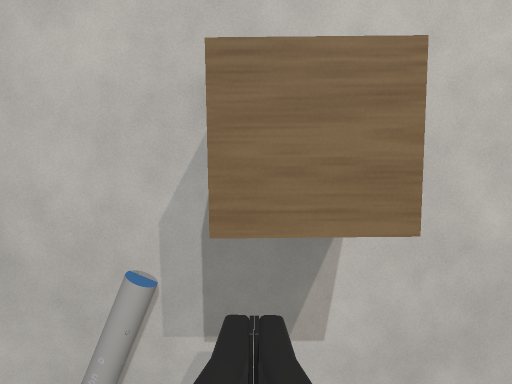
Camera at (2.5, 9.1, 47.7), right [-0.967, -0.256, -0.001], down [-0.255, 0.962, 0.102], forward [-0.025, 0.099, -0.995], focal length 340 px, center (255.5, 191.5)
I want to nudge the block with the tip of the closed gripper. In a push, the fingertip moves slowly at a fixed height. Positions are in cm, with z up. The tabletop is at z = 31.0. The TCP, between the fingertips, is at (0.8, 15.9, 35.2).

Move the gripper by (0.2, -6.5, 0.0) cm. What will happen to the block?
It slides along with almost no turn.

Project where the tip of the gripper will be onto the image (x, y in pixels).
(293, 177)

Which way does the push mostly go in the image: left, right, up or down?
up
